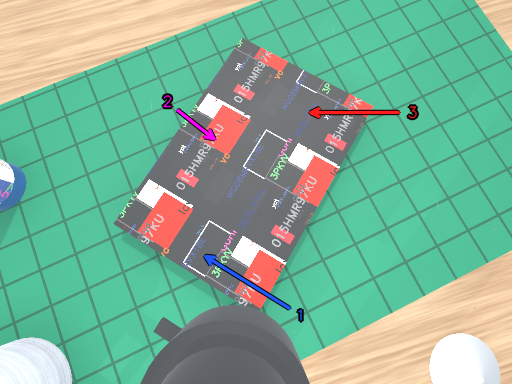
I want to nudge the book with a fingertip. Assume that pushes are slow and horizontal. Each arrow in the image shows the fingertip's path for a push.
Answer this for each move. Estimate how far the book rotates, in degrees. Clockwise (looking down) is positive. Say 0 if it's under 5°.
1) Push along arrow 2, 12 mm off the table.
0
